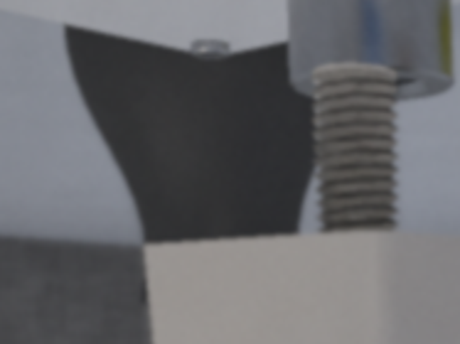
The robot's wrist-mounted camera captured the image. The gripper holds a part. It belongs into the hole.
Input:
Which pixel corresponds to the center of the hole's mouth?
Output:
[373, 87]

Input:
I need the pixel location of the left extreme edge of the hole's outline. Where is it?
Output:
[327, 87]

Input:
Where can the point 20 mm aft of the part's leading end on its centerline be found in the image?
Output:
[359, 286]

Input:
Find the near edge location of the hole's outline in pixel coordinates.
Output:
[373, 77]

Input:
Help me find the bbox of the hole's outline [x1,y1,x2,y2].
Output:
[327, 77, 419, 96]

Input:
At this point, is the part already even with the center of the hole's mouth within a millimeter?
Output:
yes

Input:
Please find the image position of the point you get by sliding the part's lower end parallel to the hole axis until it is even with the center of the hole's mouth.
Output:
[355, 69]

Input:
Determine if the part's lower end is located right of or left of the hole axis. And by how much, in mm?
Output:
left, 1.7 mm

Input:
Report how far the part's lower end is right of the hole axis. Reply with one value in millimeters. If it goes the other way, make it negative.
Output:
-1.7

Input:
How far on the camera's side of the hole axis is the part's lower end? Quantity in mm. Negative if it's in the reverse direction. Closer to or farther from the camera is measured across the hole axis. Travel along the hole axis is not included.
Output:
8.2

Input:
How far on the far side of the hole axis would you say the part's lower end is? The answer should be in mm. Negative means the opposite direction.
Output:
-8.2

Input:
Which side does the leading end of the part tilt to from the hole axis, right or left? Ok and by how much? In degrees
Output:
right, 1°

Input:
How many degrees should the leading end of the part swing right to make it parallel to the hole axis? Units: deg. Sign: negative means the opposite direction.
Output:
-1
